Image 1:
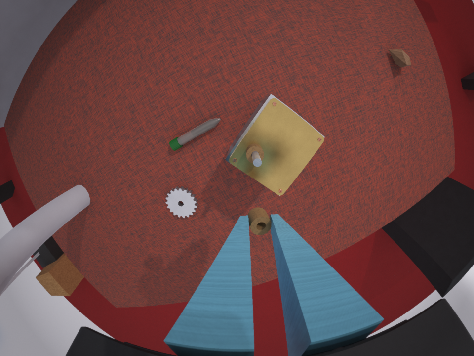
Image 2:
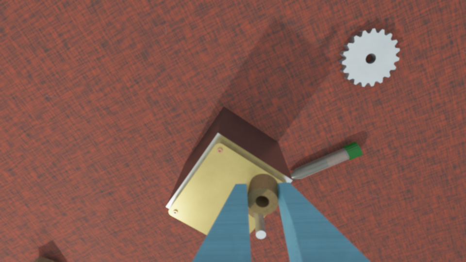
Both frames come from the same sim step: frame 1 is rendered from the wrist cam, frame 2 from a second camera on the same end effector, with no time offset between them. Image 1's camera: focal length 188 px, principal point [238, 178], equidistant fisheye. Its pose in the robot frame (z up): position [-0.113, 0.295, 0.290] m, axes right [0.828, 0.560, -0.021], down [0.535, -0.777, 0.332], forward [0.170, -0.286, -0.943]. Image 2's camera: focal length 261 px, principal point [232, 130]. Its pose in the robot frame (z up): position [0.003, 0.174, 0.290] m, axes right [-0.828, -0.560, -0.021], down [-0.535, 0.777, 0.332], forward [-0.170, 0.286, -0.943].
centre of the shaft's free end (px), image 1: [257, 162]
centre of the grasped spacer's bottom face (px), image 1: [257, 216]
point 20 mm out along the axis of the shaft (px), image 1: [259, 169]
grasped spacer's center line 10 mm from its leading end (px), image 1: [259, 222]
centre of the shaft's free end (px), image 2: [260, 234]
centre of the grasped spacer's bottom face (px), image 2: [263, 186]
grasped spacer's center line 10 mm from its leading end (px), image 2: [262, 195]
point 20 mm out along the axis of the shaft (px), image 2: [263, 257]
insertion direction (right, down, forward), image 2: [0.02, -0.33, 0.94]
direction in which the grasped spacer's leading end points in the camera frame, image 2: [0.16, -0.34, 0.93]
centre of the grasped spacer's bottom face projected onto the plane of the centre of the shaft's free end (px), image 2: [262, 178]
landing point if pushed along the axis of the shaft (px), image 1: [256, 210]
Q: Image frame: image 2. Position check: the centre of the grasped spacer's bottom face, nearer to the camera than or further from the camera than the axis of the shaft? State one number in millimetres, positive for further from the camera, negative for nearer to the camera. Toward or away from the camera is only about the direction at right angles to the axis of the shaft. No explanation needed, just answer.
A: -44
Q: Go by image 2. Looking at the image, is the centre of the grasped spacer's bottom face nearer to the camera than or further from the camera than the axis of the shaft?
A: nearer
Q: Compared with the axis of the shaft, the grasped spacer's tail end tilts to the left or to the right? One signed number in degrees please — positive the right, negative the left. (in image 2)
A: -8
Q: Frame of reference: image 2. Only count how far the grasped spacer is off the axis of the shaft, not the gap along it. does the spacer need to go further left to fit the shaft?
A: yes
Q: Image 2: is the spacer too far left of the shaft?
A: no
